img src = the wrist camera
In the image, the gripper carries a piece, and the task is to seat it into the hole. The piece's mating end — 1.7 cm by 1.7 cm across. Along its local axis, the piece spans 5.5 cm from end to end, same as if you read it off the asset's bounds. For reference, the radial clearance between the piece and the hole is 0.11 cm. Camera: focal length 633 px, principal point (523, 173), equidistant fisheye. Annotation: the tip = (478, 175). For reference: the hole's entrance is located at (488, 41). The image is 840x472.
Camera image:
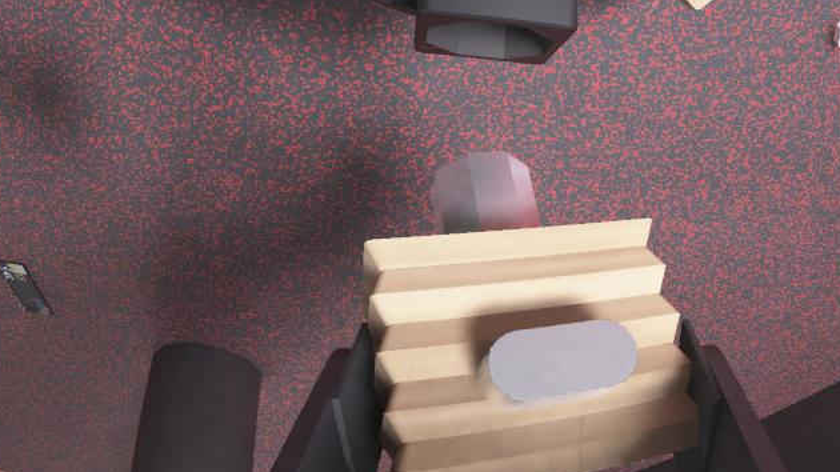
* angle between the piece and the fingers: 44°
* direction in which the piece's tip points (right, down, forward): [-0.19, -0.86, 0.47]
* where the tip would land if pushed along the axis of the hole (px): (486, 70)
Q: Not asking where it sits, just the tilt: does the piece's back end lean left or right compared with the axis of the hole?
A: right
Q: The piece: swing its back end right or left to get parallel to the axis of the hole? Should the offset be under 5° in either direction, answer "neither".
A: left
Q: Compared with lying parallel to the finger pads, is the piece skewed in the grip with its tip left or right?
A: left
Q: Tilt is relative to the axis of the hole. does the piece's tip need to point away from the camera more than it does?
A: no
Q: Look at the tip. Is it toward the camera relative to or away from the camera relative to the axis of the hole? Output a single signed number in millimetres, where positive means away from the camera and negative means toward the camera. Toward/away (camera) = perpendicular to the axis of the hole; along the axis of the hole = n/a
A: 19.7
